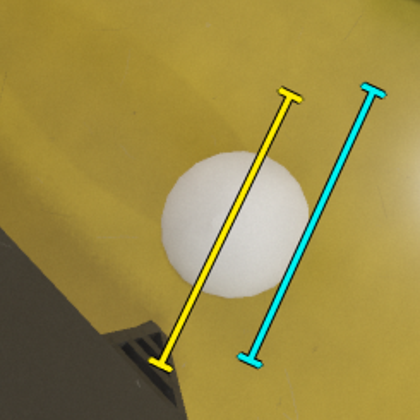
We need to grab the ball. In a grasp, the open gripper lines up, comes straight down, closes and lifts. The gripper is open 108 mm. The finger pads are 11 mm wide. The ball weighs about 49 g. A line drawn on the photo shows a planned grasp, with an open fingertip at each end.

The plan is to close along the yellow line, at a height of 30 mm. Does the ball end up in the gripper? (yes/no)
yes
